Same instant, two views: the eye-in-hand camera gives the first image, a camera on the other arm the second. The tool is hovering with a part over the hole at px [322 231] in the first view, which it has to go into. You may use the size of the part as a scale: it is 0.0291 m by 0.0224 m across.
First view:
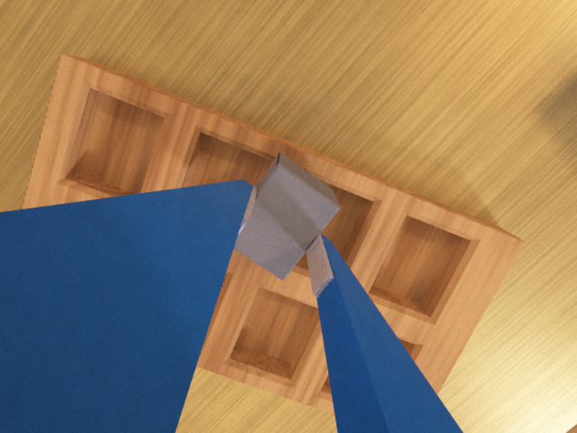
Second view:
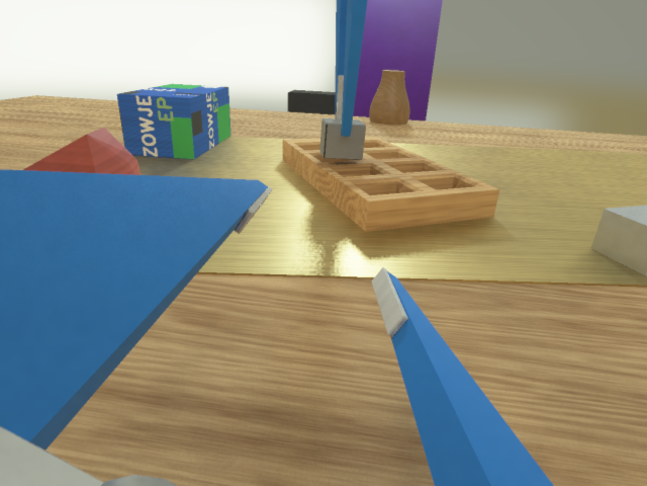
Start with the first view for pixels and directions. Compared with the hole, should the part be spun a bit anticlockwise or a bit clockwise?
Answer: anticlockwise

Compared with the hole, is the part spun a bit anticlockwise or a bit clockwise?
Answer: clockwise

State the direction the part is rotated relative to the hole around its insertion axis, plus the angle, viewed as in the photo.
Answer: clockwise, 14°

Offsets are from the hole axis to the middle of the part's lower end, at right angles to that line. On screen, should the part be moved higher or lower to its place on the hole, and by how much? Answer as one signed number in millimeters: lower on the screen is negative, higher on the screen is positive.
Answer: -11.4 mm

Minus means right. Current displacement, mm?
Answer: 15.0 mm

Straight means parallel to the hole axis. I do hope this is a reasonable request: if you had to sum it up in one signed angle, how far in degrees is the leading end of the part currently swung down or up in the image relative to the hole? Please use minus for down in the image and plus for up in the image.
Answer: +2°
